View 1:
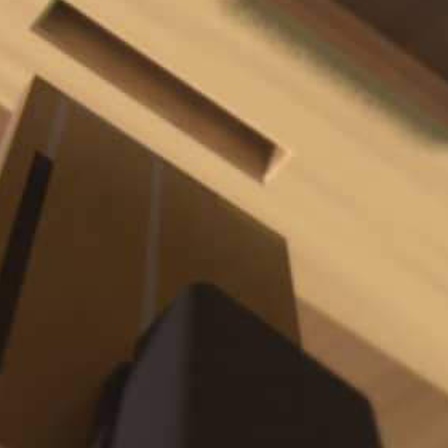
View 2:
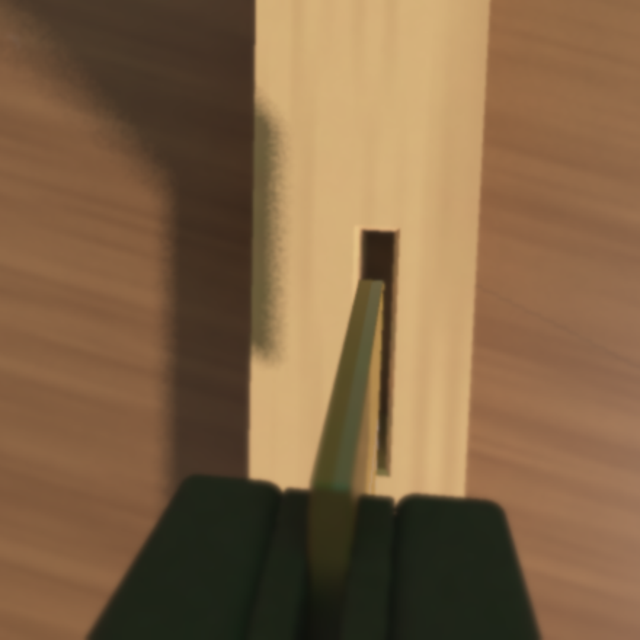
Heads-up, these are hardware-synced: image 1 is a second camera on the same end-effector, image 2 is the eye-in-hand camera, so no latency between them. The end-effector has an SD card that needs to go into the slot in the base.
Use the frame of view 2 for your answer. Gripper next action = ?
It's lined up and straight, so guide it straight in.
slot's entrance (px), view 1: (164, 92)
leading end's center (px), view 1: (156, 166)
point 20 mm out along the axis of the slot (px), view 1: (156, 225)
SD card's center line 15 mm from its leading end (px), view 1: (147, 294)
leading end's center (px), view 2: (366, 411)
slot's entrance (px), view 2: (372, 353)
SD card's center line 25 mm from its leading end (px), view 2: (337, 609)
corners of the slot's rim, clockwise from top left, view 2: (359, 230), (394, 232), (385, 472), (351, 469)
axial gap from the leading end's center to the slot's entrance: 12.3 mm
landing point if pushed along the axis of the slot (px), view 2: (374, 355)
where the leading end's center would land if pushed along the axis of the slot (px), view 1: (161, 92)
